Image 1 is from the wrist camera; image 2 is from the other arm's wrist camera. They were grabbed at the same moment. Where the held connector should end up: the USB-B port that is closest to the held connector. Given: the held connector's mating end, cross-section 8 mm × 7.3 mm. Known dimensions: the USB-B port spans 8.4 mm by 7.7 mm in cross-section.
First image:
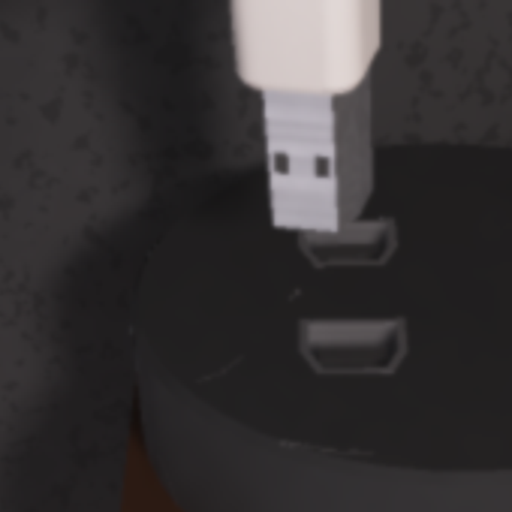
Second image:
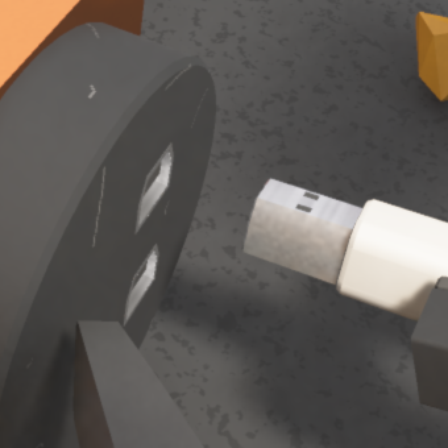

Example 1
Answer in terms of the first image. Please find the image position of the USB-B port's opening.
(353, 345)
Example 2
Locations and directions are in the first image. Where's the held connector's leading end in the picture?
(317, 208)
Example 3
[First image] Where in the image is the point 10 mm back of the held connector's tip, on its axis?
(310, 89)
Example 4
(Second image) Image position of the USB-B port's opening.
(155, 185)
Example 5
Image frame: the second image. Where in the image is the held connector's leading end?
(256, 212)
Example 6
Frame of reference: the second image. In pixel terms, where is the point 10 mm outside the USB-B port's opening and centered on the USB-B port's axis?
(229, 216)
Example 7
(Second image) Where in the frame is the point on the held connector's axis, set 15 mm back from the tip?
(377, 253)
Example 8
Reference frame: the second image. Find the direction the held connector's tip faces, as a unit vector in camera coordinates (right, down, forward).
[-0.87, -0.30, 0.40]
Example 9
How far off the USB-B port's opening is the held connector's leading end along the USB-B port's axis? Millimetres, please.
12.4 mm
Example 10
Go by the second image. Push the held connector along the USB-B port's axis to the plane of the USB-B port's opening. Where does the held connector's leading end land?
(165, 174)
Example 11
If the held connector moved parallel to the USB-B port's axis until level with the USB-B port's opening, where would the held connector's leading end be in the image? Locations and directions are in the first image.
(318, 340)
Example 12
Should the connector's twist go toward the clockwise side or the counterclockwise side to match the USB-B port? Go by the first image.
counterclockwise
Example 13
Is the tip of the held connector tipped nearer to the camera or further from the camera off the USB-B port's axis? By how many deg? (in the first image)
3° further
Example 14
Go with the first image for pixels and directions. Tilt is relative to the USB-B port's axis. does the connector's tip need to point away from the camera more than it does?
no
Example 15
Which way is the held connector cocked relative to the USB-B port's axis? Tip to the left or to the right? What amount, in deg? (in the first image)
3° right
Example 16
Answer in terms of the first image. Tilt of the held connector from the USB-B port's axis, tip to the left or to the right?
right
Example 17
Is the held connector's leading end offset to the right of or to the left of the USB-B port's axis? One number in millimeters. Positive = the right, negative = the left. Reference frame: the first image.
-3.3
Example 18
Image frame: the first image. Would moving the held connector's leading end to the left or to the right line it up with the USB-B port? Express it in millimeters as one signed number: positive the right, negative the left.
3.3
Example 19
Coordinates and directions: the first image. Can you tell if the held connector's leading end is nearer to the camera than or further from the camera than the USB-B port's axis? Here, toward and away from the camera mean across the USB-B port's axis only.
further
